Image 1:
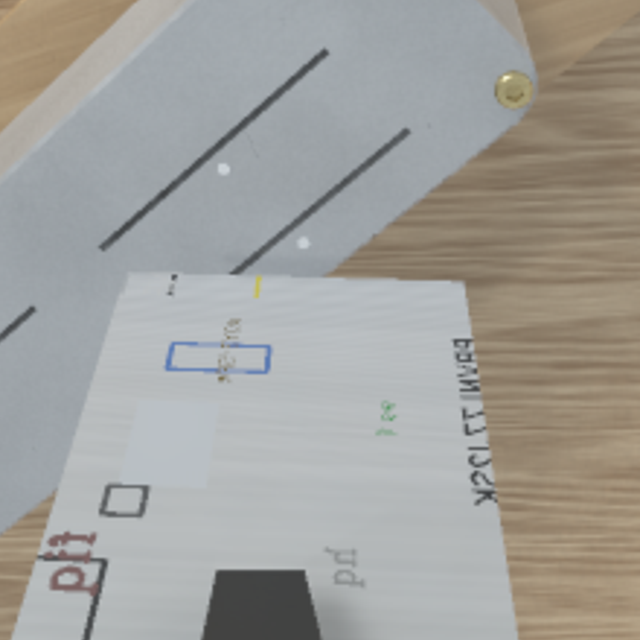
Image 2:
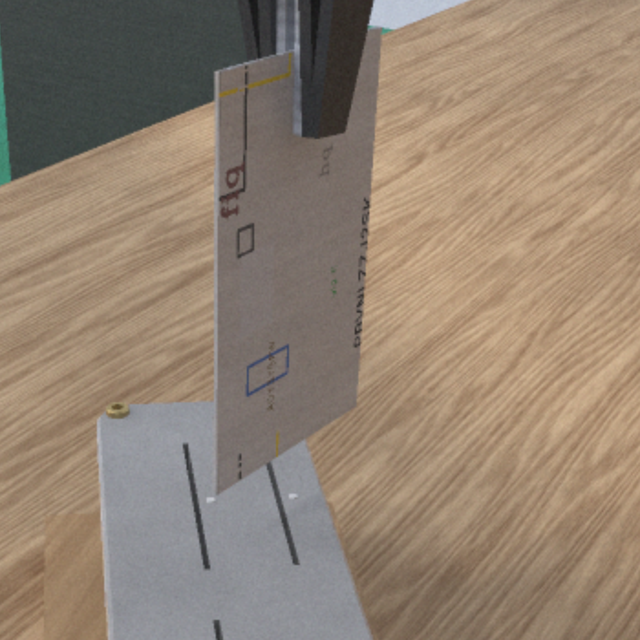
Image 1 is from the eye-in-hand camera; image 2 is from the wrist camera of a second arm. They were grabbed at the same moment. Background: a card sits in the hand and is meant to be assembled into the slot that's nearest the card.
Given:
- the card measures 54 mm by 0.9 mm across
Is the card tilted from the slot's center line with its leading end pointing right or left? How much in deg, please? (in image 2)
0 deg
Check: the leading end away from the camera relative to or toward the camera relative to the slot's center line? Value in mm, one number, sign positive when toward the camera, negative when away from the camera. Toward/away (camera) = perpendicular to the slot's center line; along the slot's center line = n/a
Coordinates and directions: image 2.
0
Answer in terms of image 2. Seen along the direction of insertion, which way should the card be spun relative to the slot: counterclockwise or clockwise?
It should be spun counterclockwise.
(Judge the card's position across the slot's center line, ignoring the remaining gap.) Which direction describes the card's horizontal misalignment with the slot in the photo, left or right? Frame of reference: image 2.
Right
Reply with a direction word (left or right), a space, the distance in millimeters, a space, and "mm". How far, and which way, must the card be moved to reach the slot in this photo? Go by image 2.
left 2 mm
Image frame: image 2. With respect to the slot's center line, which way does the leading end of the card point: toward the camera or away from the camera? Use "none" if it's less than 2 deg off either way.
none
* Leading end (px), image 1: (292, 278)
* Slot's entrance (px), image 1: (289, 228)
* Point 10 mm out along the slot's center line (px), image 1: (285, 260)
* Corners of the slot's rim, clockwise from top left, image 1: (180, 314), (401, 130), (407, 136), (185, 319)
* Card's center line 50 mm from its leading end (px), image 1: (275, 492)
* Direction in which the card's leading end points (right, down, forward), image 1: [0.09, -0.36, 0.93]
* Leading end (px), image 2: (289, 448)
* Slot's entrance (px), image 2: (278, 497)
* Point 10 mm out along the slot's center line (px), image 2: (279, 459)
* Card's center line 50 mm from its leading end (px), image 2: (297, 231)
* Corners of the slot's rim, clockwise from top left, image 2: (259, 442), (265, 441), (299, 562), (292, 562)
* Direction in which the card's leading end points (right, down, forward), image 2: [-0.02, 0.85, 0.53]
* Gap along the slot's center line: 13 mm
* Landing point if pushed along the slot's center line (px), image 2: (287, 497)
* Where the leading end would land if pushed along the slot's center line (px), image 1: (297, 237)
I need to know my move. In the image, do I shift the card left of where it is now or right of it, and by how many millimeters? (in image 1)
Left of it, 2 mm
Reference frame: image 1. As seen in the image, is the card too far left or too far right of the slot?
Too far right
